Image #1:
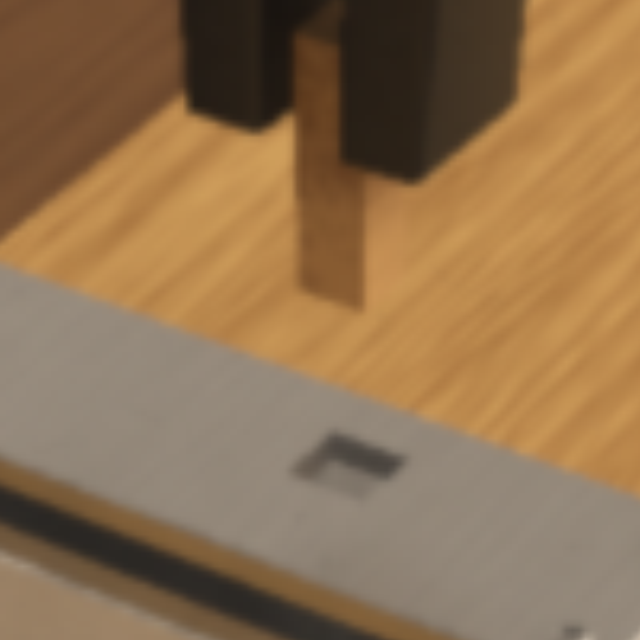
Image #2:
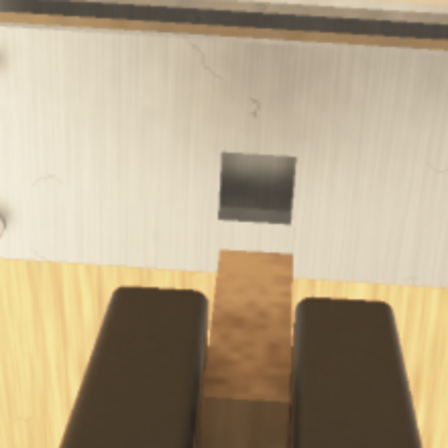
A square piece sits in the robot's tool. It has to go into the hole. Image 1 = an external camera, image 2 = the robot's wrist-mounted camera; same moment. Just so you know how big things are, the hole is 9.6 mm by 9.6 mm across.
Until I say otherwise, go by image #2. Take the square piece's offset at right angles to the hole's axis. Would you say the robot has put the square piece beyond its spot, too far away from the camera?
Yes
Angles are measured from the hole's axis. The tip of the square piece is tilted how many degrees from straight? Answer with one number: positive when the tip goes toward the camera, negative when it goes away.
-3°
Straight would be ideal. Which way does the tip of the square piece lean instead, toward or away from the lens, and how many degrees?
Away from the lens, 3°
